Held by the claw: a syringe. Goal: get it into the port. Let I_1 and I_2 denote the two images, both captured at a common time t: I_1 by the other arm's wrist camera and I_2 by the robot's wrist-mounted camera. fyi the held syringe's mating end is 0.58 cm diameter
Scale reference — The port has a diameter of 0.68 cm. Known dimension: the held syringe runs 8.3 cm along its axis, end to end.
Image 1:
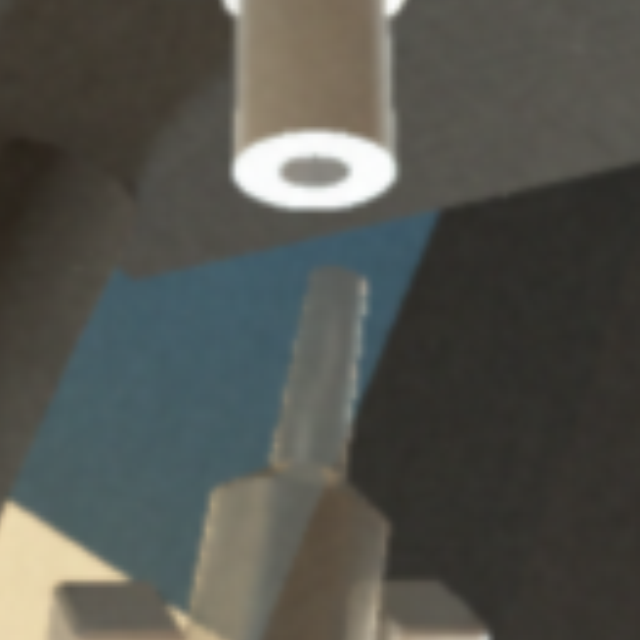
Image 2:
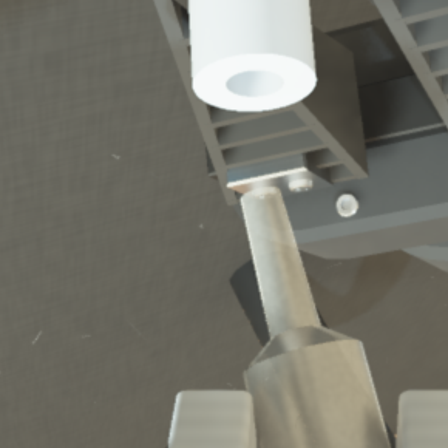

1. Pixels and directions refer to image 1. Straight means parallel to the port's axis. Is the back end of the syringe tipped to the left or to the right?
left
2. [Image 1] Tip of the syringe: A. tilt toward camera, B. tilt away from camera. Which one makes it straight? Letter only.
A
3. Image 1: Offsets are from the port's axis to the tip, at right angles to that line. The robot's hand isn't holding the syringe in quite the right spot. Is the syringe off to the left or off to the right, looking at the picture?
It's off to the right.
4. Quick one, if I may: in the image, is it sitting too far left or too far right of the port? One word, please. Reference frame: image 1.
right
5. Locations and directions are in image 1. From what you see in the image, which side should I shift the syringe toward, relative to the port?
The left
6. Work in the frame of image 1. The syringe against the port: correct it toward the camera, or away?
away
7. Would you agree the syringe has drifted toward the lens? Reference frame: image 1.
Yes
